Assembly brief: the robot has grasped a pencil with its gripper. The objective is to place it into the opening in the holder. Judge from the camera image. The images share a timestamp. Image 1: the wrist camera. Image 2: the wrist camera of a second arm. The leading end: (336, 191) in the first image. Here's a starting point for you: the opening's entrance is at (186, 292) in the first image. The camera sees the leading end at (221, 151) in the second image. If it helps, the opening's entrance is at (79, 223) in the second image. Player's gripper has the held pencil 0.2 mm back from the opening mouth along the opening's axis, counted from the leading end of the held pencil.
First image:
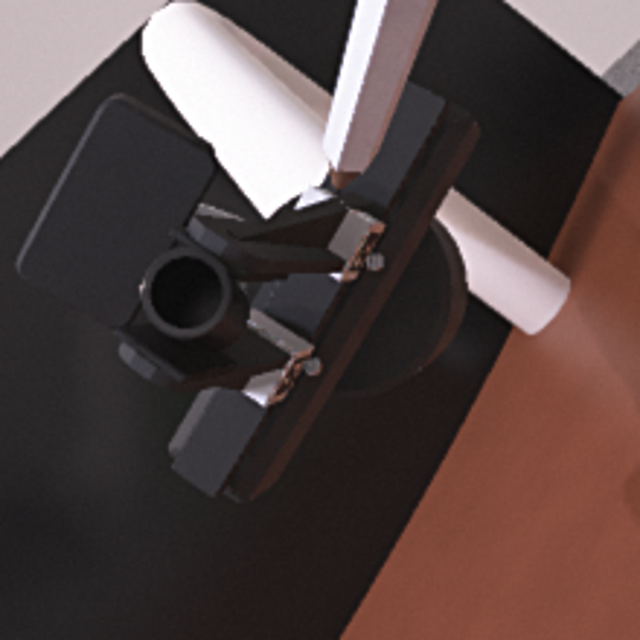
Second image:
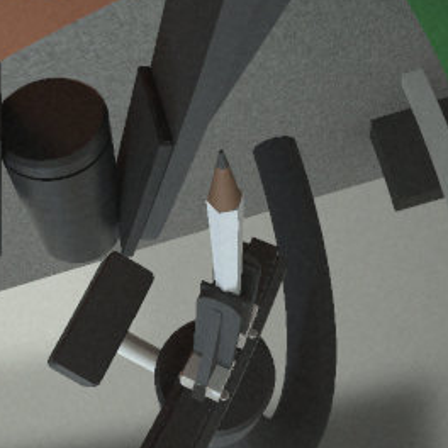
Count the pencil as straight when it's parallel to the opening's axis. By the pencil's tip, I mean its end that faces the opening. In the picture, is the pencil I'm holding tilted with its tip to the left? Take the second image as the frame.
Yes

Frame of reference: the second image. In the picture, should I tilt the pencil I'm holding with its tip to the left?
No

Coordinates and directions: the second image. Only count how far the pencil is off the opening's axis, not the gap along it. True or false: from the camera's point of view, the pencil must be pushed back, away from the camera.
False

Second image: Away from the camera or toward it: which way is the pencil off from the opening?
away

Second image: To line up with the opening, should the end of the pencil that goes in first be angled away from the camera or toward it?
away
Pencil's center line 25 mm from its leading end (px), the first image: (354, 135)
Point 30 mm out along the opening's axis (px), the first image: (150, 263)
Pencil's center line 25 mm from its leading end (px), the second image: (225, 207)
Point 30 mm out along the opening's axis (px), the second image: (95, 284)
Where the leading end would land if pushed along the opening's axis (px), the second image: (221, 150)
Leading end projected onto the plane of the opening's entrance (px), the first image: (336, 191)

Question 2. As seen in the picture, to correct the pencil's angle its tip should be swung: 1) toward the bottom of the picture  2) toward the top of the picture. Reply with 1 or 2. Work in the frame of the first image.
2

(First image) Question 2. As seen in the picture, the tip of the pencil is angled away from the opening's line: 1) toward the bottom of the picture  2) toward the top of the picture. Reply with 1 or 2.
1
